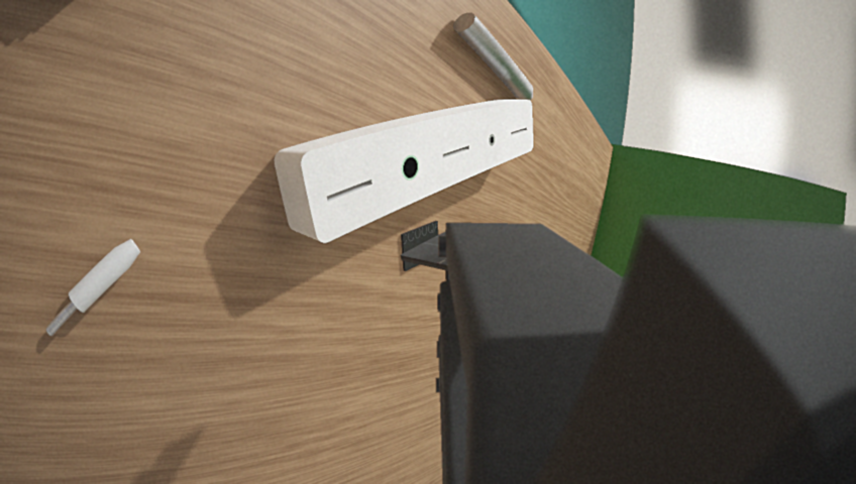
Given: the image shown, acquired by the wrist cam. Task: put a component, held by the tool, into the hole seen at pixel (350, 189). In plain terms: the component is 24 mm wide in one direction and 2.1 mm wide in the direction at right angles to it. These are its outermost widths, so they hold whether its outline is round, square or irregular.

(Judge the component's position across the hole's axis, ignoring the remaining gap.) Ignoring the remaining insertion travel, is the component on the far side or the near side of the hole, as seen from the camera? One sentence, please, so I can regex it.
It is on the far side.

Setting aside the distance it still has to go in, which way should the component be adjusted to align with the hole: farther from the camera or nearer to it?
Nearer

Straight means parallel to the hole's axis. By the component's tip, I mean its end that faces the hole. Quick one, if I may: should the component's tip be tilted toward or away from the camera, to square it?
Toward

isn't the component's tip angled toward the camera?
no

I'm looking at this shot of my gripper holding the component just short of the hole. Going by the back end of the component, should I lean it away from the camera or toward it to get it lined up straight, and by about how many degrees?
Away from the camera, 6°

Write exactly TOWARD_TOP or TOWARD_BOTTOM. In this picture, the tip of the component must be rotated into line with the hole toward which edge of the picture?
TOWARD_TOP

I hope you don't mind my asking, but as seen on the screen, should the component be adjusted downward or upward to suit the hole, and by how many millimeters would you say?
Upward, 14 mm

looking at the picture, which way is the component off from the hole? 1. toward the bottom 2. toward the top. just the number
1
